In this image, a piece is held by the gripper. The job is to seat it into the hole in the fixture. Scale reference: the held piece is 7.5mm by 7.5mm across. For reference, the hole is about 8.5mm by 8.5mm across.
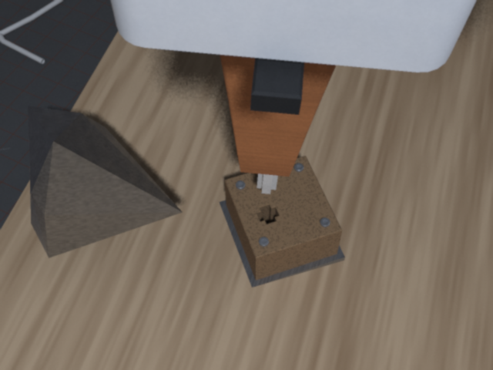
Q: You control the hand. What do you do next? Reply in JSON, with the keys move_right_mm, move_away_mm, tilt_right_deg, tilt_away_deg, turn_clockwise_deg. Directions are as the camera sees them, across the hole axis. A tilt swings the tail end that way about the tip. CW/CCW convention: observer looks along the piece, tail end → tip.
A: {"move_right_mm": 0.8, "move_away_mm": 0.3, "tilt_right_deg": -2, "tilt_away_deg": 7, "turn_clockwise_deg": -25}
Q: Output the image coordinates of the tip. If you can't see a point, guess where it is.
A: (266, 185)
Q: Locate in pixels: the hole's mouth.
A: (267, 214)
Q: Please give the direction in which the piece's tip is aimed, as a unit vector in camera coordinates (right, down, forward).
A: [-0.01, 0.44, 0.90]
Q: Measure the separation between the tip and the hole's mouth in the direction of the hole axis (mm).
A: 22.5
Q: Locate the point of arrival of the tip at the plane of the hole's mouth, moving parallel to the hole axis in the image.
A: (265, 214)
